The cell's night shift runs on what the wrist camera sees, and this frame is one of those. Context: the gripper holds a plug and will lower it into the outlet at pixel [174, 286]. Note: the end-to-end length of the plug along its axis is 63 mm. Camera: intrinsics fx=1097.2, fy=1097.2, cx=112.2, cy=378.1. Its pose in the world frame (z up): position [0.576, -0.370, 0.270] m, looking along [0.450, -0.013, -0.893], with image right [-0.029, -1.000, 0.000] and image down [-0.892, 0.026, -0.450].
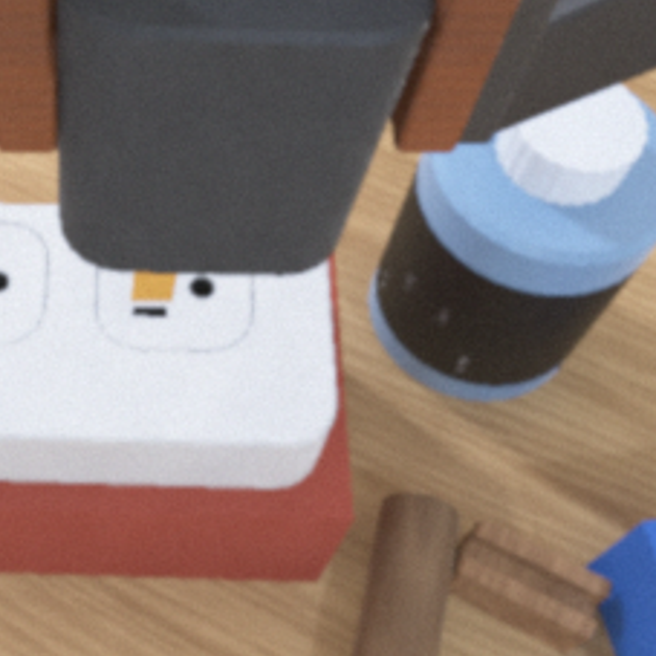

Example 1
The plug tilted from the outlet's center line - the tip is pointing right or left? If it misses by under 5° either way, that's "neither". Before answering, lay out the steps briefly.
Tip at (184,263)
50 mm back along its center line: (229,22)
If it were straight, that would be at (210,21)
The difference has a component of 19.5 px right
At about 8.94 px/mm, that's 19.5 / 8.94 = 2.2 mm
Its rear end leans asin(2.2 / 50) = 3° that way, so its tip points left
So: neither
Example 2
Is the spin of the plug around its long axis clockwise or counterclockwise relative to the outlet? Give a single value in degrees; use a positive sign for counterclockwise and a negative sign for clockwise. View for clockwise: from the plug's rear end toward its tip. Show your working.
Across its tip, its midline runs from (130,262) to (237,264)
Matched to the outlet, that would run from (130,260) to (237,266)
So it's rolled about 2° counterclockwise
So: 2
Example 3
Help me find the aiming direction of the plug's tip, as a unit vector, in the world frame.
[0.01, 0.04, -1.00]
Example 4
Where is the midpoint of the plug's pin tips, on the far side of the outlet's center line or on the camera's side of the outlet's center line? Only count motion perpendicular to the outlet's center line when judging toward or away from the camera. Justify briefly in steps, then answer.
Tip at (184,263), outlet at (174,286)
Gap along the axis ≈ 57.5 mm
Pushed straight in, it lands at (167,420)
Its miss has a component of 133.6 px towards the camera
Scale that way ≈ 4.27 px/mm
Offset = 133.6 / 4.27 = 31.3 mm
So: camera's side
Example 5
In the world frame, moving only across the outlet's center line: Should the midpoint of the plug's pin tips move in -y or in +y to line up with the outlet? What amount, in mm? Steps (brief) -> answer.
Move right ≈ -1.3 mm, along [-0.14, -0.99, 0.00]
Move away from the camera ≈ 31.3 mm, along [0.99, -0.14, 0.00]
y: -1.3 × -0.99 + 31.3 × -0.14 = -3.1 mm
So: -y, 3.1 mm
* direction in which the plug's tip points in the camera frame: [-0.04, 0.45, 0.89]
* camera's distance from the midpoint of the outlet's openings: 23.4 cm
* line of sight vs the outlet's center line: 32°
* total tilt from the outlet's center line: 3°
